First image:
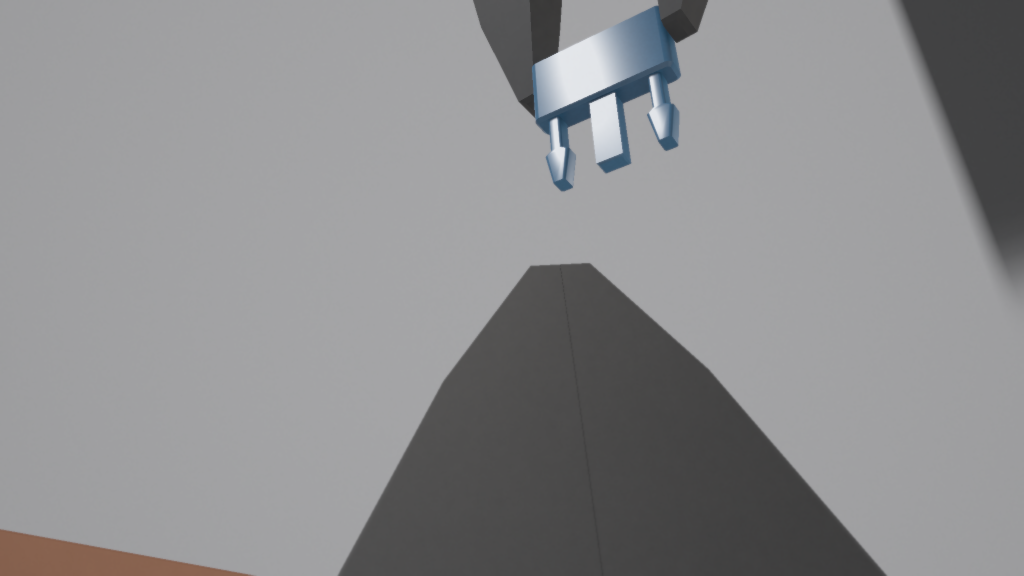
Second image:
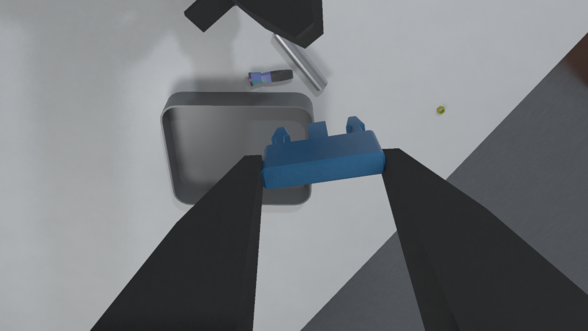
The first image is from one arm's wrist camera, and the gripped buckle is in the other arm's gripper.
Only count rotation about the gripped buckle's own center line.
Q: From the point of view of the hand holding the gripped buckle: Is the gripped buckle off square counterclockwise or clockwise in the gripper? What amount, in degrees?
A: 6.1 degrees counterclockwise
